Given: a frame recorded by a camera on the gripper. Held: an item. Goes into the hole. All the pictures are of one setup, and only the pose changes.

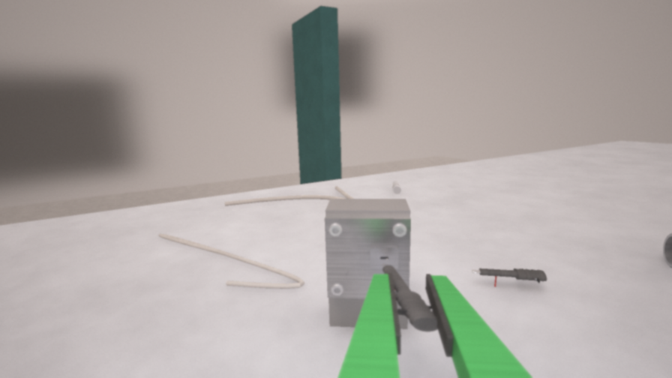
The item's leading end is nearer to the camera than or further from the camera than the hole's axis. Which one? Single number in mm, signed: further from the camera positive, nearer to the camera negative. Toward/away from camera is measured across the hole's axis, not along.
0.0
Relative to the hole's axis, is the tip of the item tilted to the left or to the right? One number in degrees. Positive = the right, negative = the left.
-16.0
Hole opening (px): (384, 258)

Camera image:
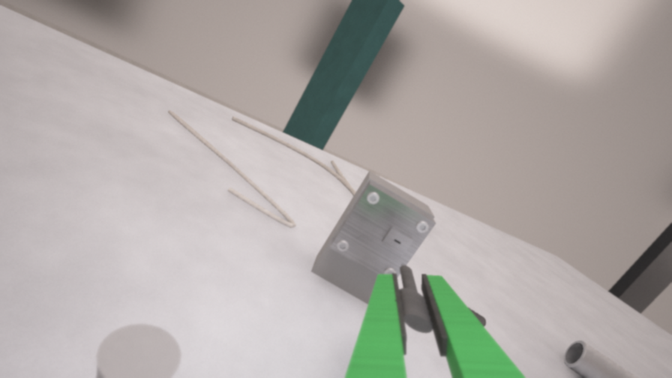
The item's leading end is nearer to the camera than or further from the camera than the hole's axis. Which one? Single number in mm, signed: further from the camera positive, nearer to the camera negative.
1.0
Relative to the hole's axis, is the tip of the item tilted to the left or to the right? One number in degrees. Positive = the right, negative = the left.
0.0
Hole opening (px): (397, 241)
